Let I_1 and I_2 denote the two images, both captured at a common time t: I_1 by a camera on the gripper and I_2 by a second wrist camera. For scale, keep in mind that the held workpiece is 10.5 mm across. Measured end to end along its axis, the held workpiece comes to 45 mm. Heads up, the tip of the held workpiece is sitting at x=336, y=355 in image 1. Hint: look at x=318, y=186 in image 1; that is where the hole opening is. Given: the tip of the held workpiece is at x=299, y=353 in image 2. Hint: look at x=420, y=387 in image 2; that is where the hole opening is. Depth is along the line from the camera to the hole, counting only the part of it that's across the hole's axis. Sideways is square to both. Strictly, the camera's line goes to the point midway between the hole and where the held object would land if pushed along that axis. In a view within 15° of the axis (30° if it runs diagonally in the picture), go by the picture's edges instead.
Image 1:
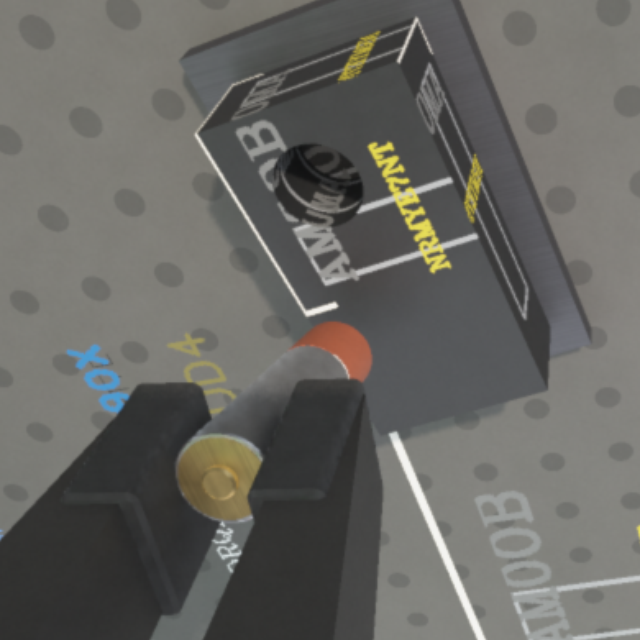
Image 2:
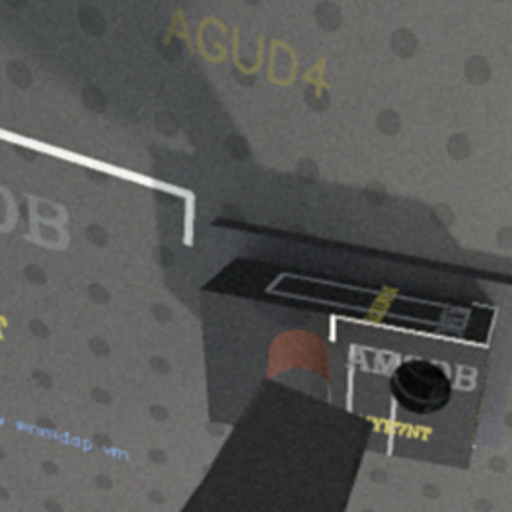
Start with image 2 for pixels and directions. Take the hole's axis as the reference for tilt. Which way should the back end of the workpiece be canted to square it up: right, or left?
It should be canted left.

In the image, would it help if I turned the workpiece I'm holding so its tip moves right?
Yes

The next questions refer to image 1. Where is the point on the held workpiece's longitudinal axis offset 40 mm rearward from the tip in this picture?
x=236, y=464

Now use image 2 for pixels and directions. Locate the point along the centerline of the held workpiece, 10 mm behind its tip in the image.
x=299, y=384

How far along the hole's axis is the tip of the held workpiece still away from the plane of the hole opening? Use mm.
7.8 mm

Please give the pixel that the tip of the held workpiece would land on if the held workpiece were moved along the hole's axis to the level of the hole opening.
x=312, y=335

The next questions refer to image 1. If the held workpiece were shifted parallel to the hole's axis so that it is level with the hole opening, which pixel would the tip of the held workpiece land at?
x=346, y=326
